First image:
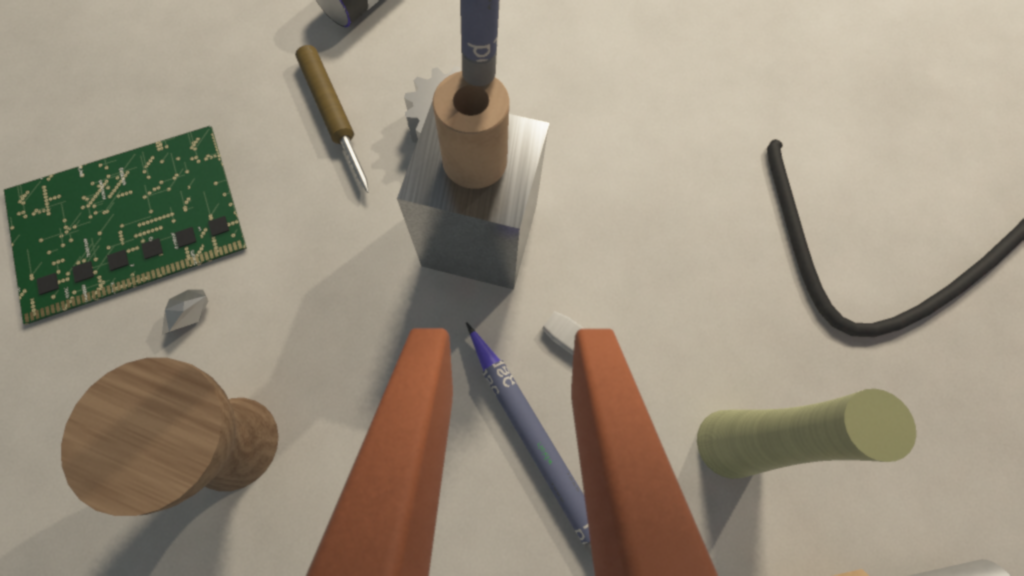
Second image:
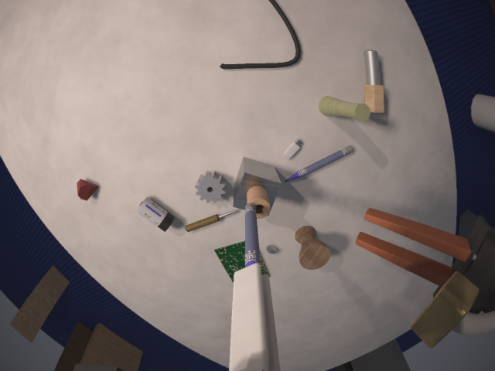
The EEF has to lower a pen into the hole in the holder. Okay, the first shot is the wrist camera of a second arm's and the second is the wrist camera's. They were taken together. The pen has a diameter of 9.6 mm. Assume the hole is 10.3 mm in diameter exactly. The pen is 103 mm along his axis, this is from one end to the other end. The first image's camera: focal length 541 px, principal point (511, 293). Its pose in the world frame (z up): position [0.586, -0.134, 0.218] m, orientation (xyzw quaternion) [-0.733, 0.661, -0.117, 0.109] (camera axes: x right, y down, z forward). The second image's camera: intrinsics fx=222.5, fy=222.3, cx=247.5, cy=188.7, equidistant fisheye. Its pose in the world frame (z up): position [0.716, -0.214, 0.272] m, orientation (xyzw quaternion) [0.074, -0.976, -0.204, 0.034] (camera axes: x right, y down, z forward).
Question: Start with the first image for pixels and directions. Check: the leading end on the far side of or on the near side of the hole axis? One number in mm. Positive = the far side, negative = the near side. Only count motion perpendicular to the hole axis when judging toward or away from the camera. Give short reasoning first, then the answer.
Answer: The first image: leading end at (478, 75), hole at (471, 100)
The second image: leading end at (250, 207), hole at (259, 209)
Let g be the gap along the axis, d the offset away from the first image's camera, and s the offset to the right in the first image
s ≈ 2.6 mm
In the first image it looks 6.7 mm out along the axis: 0.62 g + 0.79 d - 0.01 s = 6.7
In the second image it looks -7.7 mm across the axis (right is positive): -0.99 d + 0.16 s = -7.7
Solving: g = 0.4 mm, d = 8.2 mm
Answer: 8.2
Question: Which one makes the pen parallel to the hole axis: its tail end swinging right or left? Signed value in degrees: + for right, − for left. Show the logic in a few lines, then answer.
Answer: Leading end at (478, 75)
20 mm back along its center line: (479, 17)
If it were straight, that would be at (476, 18)
The difference has a component of 3.4 px right
At about 4.01 px/mm, that's 3.4 / 4.01 = 0.8 mm
Its tail end leans asin(0.8 / 20) = 2° that way, so its leading end points left
Answer: -2
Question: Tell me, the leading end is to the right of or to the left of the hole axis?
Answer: Right
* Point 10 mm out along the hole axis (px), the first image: (469, 75)
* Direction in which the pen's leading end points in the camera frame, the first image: [-0.07, 0.34, 0.94]
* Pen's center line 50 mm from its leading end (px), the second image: (251, 237)
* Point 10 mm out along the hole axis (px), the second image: (260, 214)
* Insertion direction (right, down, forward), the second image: [-0.04, -0.40, 0.91]
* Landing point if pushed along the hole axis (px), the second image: (250, 207)
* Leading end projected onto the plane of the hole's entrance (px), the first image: (478, 75)
